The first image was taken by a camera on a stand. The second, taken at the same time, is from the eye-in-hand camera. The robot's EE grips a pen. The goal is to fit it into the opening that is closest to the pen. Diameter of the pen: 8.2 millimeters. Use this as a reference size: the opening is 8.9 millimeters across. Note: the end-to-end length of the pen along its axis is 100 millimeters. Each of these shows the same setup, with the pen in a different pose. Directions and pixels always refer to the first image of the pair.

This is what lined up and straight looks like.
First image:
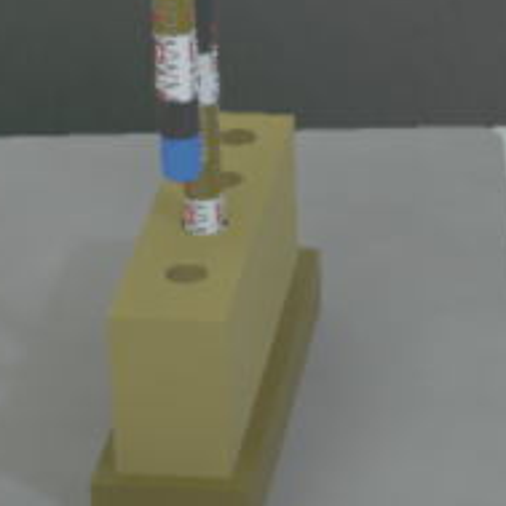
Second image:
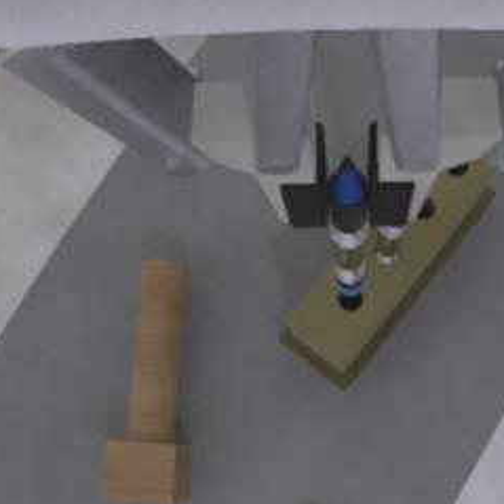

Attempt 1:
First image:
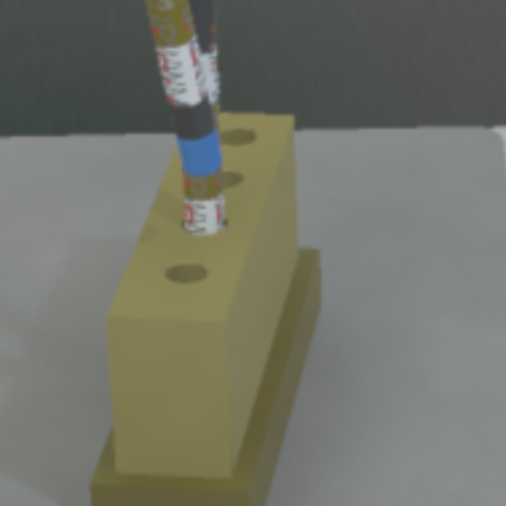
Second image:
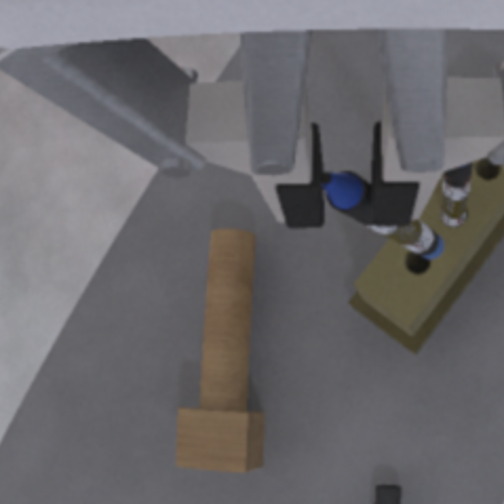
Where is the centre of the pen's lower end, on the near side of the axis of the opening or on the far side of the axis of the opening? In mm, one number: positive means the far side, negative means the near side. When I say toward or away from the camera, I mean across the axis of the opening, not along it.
2.0
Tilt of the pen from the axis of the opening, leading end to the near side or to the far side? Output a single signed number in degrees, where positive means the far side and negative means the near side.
10
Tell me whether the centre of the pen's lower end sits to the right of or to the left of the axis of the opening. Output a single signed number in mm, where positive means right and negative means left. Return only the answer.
4.4
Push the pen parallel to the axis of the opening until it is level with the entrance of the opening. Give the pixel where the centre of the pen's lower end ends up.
(208, 265)
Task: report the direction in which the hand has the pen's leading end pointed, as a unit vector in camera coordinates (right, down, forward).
[0.13, 0.83, 0.55]

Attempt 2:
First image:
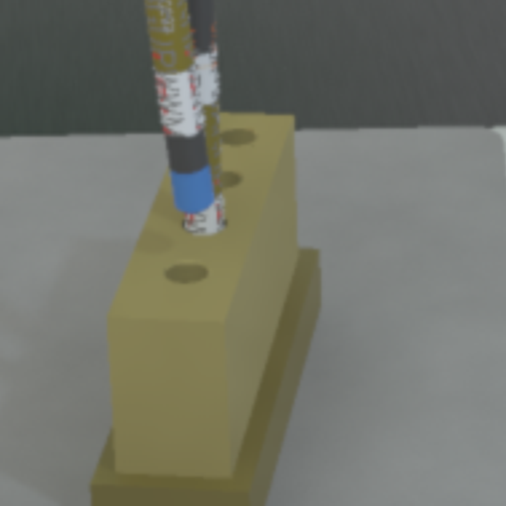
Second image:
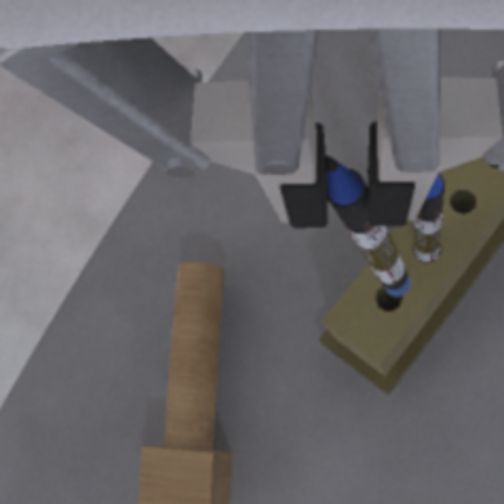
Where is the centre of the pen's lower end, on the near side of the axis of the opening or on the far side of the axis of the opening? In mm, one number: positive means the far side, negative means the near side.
2.8
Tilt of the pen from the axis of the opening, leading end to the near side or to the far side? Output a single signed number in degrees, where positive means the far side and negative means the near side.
2
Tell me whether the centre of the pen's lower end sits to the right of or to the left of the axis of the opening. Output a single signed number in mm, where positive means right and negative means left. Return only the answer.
2.4
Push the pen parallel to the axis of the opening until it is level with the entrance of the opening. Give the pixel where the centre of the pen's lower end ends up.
(197, 264)
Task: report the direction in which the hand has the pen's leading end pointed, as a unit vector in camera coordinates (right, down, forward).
[0.09, 0.90, 0.44]
